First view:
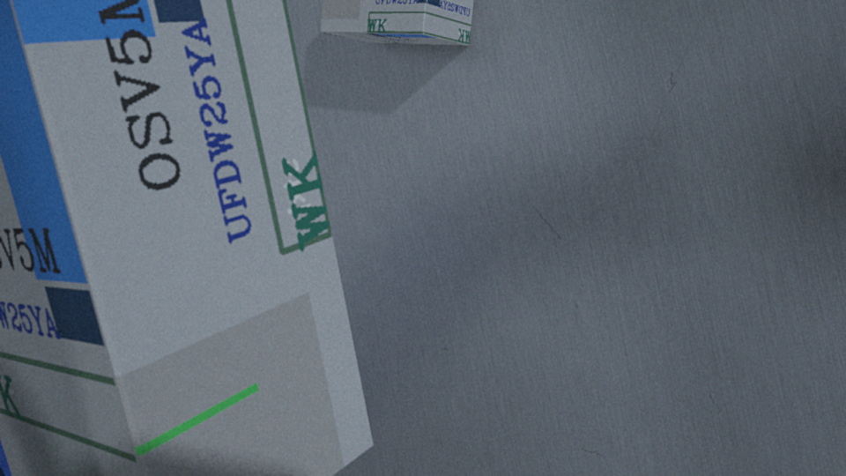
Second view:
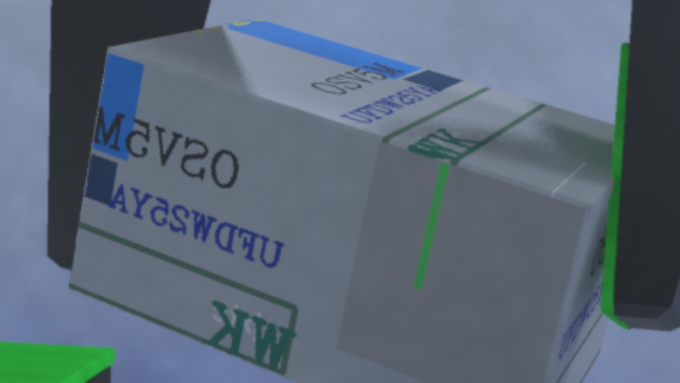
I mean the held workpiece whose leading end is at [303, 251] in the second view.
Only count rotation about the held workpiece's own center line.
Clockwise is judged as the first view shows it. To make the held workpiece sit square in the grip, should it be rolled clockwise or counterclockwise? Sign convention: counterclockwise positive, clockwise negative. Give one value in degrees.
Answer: -15
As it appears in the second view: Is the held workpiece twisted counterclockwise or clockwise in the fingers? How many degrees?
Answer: Clockwise, 15 degrees
